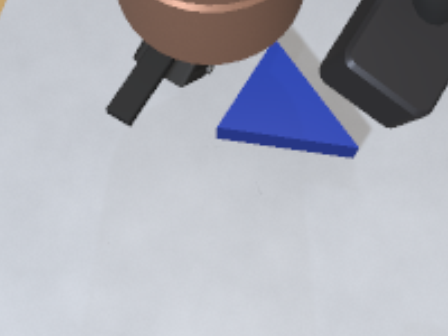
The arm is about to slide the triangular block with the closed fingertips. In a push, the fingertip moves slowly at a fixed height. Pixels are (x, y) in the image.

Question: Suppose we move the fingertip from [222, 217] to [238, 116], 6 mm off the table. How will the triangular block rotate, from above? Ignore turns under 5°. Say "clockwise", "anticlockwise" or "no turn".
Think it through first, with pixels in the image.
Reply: In the image, it goes mostly up.
The center of mass is at [281, 109].
The push's line passes left of the center of mass.
Pushing up, left of the center of mass, turns it clockwise.
Answer: clockwise
